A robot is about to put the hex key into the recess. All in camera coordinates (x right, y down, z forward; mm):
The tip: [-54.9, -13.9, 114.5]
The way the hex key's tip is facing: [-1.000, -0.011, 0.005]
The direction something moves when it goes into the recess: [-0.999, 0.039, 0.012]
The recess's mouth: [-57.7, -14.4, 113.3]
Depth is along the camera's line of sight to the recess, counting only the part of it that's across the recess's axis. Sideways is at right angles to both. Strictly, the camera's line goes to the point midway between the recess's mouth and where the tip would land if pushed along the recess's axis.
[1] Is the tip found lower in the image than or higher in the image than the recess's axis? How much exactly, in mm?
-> lower, 0.7 mm
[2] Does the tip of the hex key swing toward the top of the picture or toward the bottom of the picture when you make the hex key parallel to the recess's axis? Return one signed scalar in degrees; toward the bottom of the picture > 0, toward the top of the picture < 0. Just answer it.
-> 2.9
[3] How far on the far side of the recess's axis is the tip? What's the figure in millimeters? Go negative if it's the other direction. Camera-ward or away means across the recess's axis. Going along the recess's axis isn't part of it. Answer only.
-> 1.1
